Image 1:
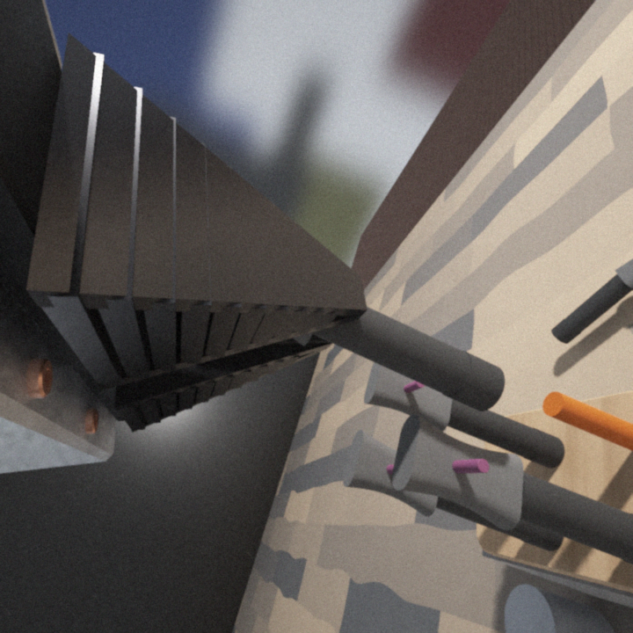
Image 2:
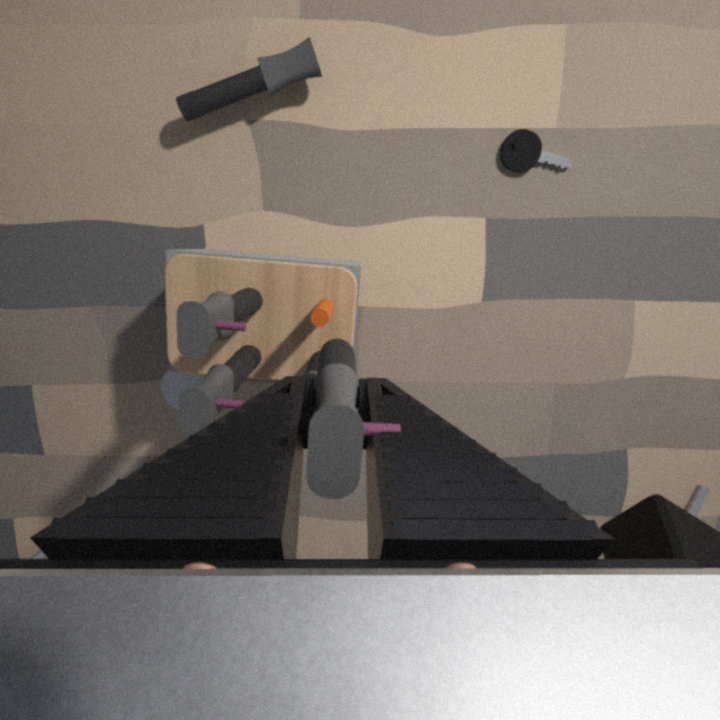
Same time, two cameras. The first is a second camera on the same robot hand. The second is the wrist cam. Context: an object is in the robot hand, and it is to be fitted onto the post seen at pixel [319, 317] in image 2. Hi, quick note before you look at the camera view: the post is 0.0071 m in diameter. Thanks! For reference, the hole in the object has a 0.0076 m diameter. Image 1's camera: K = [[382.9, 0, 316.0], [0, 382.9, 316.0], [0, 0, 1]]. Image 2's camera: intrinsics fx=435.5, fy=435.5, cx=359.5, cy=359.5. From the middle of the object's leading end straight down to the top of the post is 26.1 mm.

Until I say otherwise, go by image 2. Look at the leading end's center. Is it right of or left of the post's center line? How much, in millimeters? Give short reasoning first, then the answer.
Leading end at (337, 355), post at (319, 317)
Gap along the axis ≈ 26.1 mm
Pushed straight on, it lands at (339, 338)
Its miss has a component of 19.7 px right
Scale that way ≈ 2.58 px/mm
Offset = 19.7 / 2.58 = 7.6 mm
Answer: Right, 7.6 mm
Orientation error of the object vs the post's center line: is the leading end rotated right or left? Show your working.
Leading end at (337, 355)
50 mm back along its center line: (335, 407)
If it were straight, that would be at (327, 410)
The difference has a component of 8.2 px right
At about 4.52 px/mm, that's 8.2 / 4.52 = 1.8 mm
Its tail end leans asin(1.8 / 50) = 2° that way, so its leading end points left
Answer: Left
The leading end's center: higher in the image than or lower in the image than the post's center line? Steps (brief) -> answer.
Leading end at (337, 355), post at (319, 317)
Gap along the axis ≈ 26.1 mm
Pushed straight on, it lands at (339, 338)
Its miss has a component of 21.0 px down in the image
Scale that way ≈ 2.54 px/mm
Offset = 21.0 / 2.54 = 8.3 mm
Answer: Lower
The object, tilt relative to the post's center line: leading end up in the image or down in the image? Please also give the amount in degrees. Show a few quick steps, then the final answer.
Leading end at (337, 355)
50 mm back along its center line: (335, 407)
If it were straight, that would be at (327, 410)
The difference has a component of 3.3 px up in the image
At about 4.24 px/mm, that's 3.3 / 4.24 = 0.8 mm
Its tail end leans asin(0.8 / 50) = 1° that way, so its leading end points down in the image
Answer: Down, 1°
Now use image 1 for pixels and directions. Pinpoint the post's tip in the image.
(552, 403)
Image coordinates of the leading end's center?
(488, 388)
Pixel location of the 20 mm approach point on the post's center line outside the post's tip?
(489, 377)
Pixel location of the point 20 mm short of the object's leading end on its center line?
(415, 355)
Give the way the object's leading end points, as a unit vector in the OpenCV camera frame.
[0.90, 0.41, 0.14]
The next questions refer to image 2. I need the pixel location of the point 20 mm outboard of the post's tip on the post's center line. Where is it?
(315, 327)
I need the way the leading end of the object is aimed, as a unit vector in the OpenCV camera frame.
[-0.05, -0.24, 0.97]
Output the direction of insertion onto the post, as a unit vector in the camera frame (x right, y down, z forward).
[-0.01, -0.26, 0.97]
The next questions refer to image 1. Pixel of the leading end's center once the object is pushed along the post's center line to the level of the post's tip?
(579, 427)
